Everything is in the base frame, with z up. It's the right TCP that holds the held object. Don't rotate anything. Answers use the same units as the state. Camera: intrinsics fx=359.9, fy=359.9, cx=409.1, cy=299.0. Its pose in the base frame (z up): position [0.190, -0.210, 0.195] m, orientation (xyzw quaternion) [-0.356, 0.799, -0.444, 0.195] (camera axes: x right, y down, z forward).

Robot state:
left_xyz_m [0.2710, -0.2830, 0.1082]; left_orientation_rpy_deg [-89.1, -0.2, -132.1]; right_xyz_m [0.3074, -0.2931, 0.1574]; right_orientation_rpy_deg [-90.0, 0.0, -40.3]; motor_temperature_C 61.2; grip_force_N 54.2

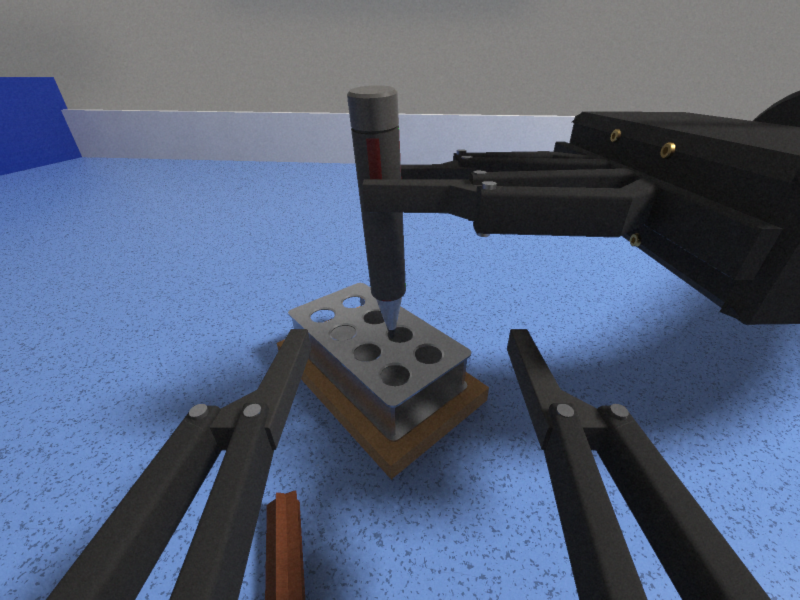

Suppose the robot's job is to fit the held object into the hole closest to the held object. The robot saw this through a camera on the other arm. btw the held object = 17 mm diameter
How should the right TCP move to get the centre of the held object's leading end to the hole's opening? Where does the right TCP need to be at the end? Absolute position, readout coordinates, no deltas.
[0.3095, -0.2962, 0.1273]
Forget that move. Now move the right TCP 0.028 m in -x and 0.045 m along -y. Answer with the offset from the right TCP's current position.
[-0.0280, -0.0450, 0.0000]
